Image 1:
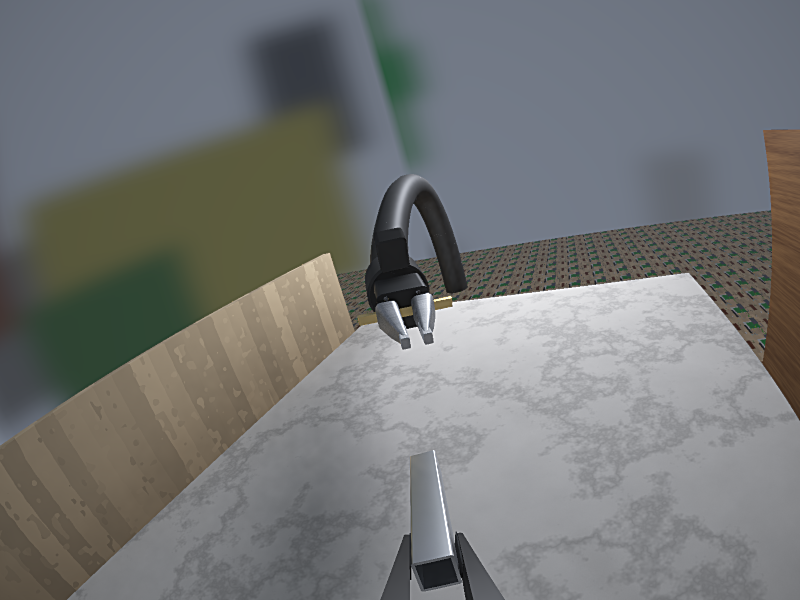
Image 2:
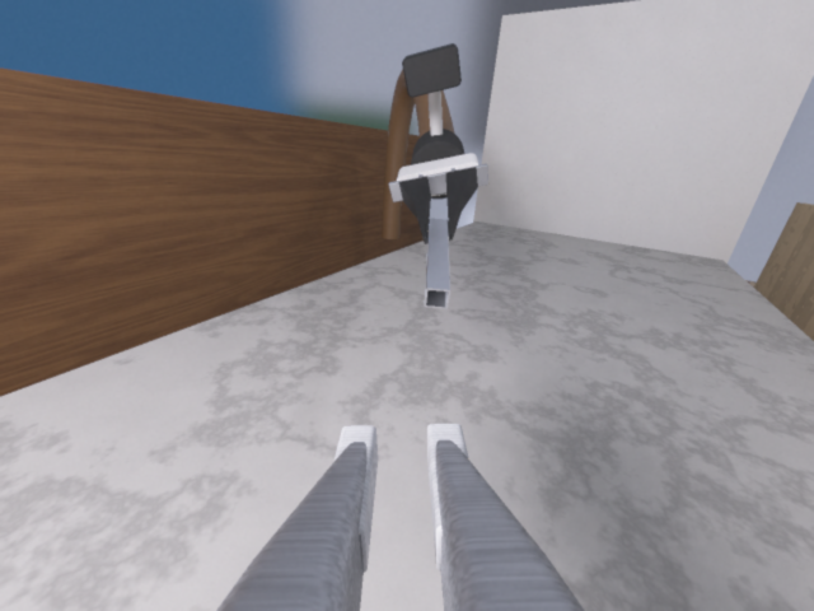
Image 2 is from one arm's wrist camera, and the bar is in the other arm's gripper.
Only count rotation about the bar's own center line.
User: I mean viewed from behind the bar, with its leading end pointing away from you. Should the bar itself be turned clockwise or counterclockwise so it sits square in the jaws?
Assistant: clockwise
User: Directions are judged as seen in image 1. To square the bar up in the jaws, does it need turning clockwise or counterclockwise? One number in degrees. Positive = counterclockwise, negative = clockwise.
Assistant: -15
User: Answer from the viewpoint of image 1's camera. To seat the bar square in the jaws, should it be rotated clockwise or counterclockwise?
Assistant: clockwise
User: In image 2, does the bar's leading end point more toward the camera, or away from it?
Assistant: toward
